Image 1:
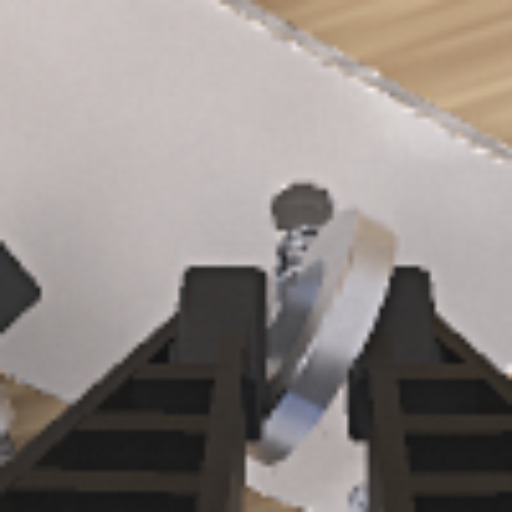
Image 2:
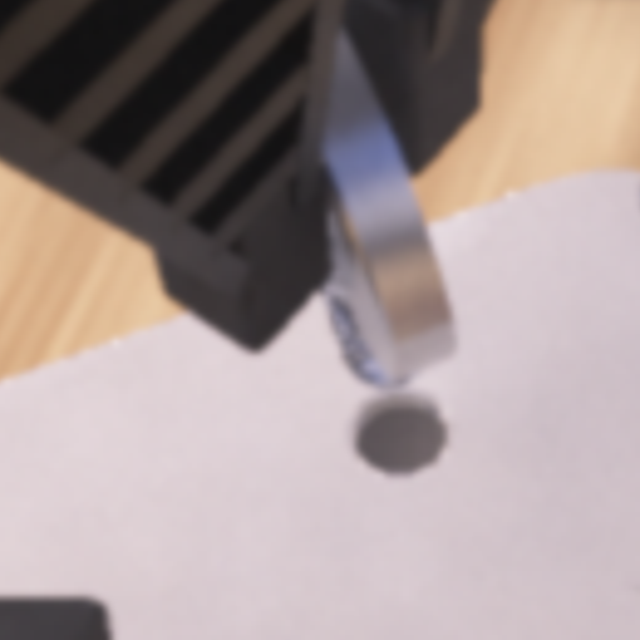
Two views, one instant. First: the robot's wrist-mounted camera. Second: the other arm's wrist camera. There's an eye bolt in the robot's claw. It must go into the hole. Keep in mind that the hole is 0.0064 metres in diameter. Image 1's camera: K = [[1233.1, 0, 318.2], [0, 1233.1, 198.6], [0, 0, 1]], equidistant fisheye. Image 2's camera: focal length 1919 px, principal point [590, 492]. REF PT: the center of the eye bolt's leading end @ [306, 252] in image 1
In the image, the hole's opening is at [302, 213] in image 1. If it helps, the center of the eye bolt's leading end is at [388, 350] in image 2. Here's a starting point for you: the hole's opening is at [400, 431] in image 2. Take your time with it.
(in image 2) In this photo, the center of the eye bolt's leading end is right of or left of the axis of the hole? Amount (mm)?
Right, 0.1 mm
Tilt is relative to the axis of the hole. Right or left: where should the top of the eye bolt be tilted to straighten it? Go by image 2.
right
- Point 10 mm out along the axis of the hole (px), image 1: [306, 253]
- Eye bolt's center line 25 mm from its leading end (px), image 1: [305, 375]
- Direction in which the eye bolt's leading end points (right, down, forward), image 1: [0.00, -0.34, 0.94]
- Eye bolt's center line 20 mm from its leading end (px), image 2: [334, 148]
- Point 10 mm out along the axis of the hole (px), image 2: [386, 347]
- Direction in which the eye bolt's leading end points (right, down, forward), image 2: [0.05, 0.46, 0.88]
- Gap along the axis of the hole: 9.7 mm
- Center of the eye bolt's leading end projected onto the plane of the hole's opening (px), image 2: [401, 431]
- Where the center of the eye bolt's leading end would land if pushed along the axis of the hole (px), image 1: [302, 214]
